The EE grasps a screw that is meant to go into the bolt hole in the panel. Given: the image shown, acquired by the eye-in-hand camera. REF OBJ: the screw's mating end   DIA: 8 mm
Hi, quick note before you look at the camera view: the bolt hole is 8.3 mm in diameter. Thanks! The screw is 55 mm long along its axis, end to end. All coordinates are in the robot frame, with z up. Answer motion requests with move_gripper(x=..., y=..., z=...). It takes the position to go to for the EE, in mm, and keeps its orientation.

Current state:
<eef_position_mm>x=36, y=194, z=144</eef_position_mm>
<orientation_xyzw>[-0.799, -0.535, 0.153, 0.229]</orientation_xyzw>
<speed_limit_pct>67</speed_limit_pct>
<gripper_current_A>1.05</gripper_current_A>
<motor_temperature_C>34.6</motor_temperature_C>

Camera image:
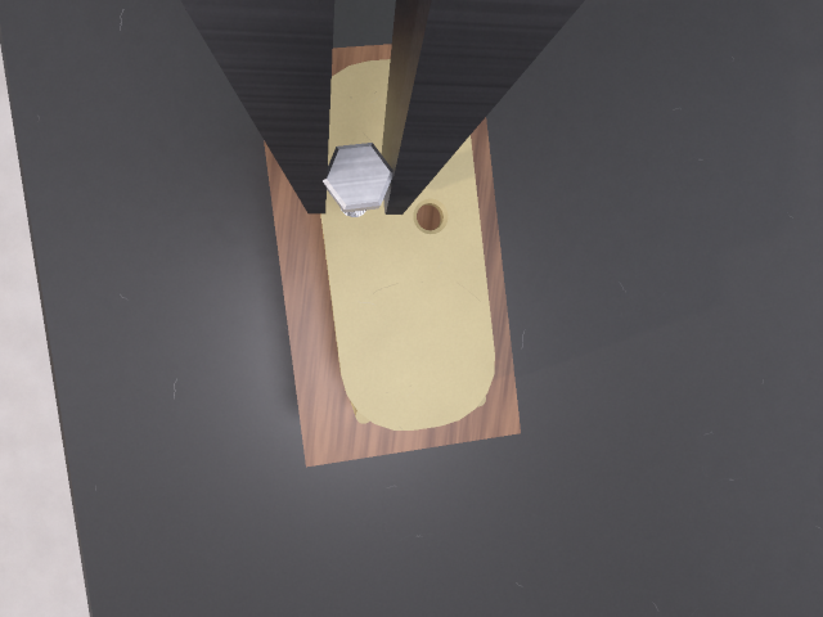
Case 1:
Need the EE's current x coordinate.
36
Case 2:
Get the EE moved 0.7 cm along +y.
move_gripper(x=36, y=201, z=144)
